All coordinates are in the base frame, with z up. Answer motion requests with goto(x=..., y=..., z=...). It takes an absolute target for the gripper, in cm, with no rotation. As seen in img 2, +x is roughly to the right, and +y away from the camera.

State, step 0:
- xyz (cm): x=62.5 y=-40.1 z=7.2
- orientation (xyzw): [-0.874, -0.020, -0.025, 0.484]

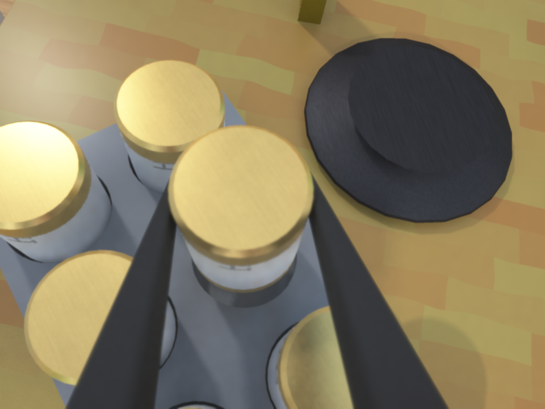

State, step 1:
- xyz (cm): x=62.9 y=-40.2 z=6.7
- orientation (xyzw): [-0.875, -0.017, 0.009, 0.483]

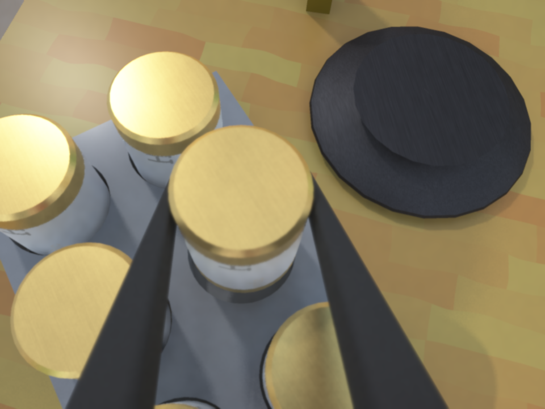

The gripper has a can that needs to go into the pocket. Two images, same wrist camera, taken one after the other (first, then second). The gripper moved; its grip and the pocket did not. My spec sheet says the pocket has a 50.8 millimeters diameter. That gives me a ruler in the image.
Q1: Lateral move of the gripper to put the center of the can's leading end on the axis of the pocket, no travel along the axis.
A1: goto(x=62.8, y=-40.2, z=6.7)

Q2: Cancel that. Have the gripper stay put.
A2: goto(x=62.9, y=-40.2, z=6.7)
